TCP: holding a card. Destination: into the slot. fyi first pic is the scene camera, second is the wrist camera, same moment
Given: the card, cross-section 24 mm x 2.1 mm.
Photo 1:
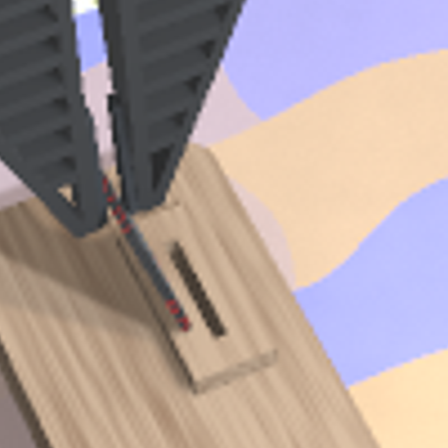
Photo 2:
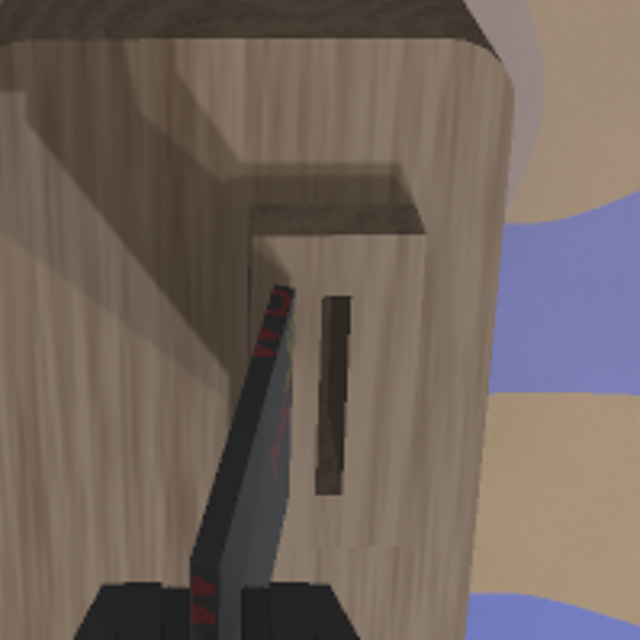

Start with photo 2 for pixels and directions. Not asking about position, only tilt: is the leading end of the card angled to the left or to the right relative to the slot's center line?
Right

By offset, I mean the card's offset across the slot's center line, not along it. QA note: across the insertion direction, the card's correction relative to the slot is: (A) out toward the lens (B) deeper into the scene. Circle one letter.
B

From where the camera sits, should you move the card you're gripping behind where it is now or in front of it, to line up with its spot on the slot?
Behind

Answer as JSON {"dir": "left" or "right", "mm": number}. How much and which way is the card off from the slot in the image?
{"dir": "left", "mm": 4.9}

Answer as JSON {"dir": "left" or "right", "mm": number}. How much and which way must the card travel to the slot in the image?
{"dir": "right", "mm": 4.9}

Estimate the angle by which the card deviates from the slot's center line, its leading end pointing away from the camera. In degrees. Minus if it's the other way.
6

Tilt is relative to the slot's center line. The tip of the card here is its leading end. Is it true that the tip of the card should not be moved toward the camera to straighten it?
No
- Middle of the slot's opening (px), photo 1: (194, 287)
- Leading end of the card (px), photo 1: (164, 286)
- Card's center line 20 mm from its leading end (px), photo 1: (130, 229)
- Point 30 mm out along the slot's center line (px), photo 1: (185, 191)
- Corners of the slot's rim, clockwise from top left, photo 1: (162, 243), (176, 237), (228, 333), (214, 339)
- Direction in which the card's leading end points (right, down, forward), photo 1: [0.29, 0.65, 0.70]
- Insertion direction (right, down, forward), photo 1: [0.03, 0.71, 0.70]
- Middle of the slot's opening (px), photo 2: (332, 399)
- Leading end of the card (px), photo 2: (282, 391)
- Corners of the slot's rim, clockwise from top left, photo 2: (322, 296), (351, 296), (342, 495), (314, 495)
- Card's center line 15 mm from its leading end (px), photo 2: (251, 511)
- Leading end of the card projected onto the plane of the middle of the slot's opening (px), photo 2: (281, 382)
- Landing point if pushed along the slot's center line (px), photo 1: (165, 289)

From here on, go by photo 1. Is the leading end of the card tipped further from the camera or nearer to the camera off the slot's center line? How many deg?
1 degree further
